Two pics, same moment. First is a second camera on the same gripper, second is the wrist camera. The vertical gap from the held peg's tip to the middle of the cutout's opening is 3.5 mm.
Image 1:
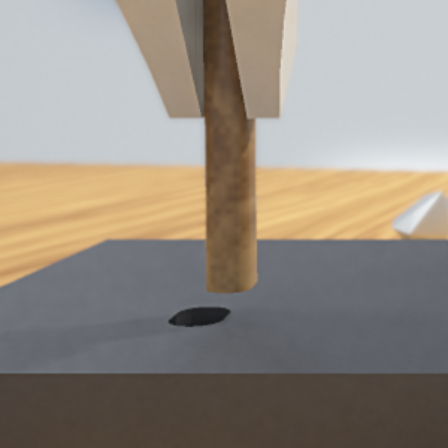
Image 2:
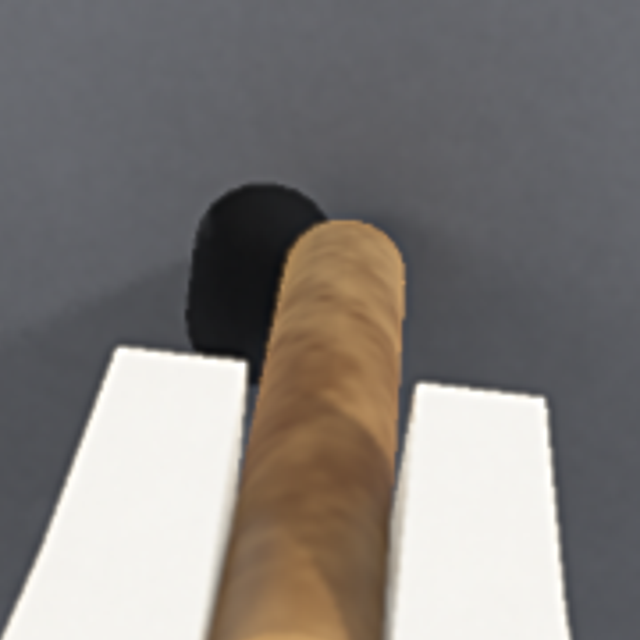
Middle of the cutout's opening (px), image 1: [200, 316]
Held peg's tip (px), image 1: [232, 285]
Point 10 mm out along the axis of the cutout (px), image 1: [199, 231]
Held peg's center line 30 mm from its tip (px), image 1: [229, 28]
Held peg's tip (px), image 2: [340, 312]
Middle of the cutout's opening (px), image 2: [260, 284]
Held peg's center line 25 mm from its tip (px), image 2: [301, 603]
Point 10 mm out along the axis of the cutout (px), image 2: [239, 373]
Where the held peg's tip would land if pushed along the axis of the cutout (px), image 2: [343, 284]
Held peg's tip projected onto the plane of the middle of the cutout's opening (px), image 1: [232, 315]
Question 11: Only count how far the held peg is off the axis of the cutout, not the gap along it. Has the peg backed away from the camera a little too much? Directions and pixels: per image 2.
No
